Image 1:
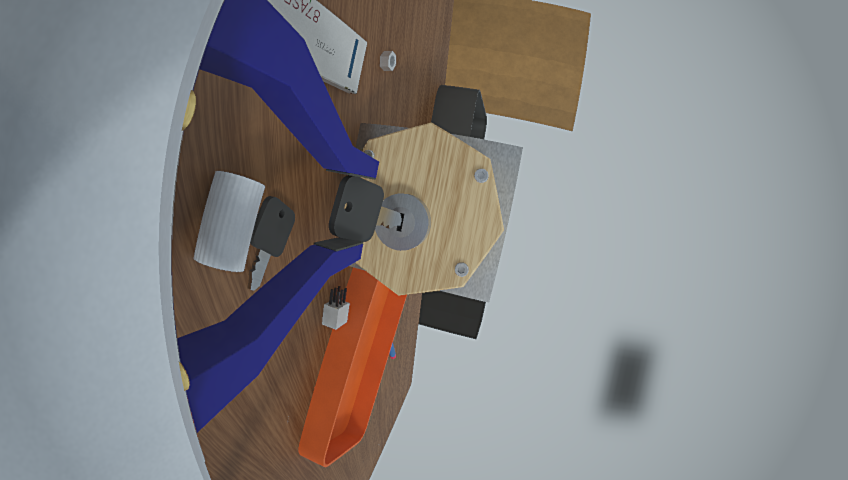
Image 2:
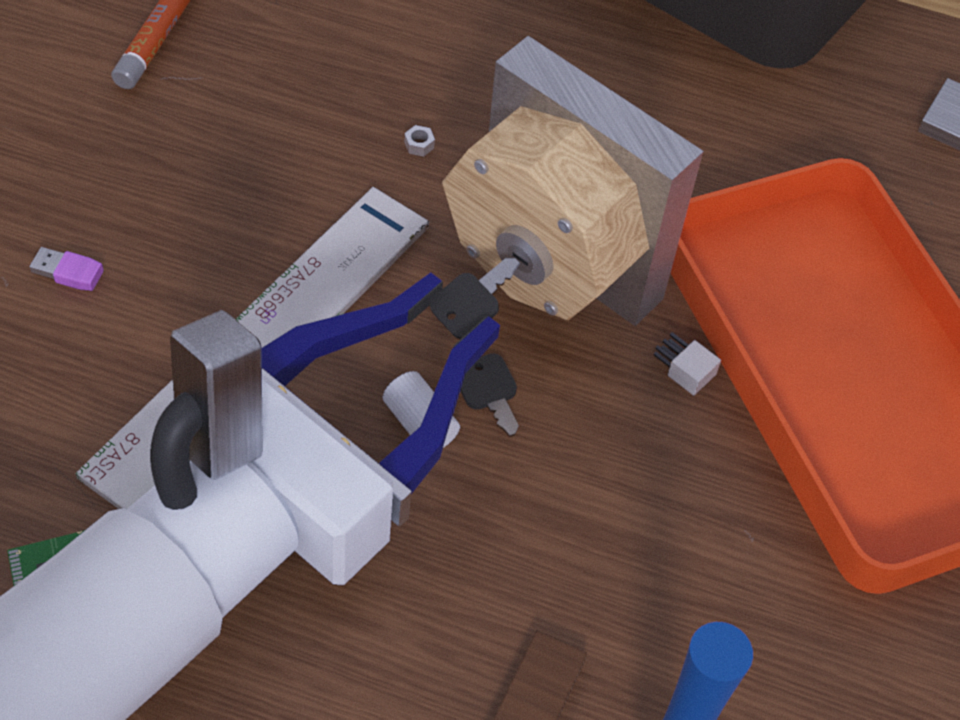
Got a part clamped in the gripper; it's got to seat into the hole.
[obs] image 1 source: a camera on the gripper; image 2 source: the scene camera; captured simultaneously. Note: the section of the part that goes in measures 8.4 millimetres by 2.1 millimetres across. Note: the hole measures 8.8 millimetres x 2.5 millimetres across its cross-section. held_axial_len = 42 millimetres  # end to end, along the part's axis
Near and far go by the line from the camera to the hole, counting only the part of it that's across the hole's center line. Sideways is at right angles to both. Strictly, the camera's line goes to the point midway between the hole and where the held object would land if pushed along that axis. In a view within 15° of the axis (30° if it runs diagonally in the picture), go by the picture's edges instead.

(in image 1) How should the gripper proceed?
Swing the part's back end 15° down in the image and 13° closer to the camera, pivoting on its tip. Then slide it straight in.
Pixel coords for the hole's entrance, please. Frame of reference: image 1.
(400, 222)
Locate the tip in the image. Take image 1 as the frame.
(399, 222)
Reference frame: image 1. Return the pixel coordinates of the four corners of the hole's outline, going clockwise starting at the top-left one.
(399, 212), (404, 213), (401, 231), (396, 230)
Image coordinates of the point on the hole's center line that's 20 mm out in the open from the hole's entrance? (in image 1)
(385, 225)
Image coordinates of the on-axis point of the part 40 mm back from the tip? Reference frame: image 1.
(339, 204)
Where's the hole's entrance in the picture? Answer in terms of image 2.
(520, 259)
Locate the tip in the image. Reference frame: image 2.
(517, 261)
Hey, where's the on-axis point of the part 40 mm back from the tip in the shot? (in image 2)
(446, 321)
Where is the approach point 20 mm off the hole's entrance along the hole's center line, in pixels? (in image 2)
(489, 286)
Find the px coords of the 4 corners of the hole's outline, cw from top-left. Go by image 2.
(512, 251), (528, 262), (527, 266), (512, 255)
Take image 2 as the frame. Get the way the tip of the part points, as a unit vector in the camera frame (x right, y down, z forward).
[0.76, -0.64, 0.13]
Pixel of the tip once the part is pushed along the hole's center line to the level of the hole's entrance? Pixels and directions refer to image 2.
(520, 259)
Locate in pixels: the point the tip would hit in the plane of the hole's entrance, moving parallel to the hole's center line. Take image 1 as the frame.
(400, 222)
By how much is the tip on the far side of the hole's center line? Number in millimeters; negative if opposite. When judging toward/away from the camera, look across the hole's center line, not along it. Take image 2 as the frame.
0.1
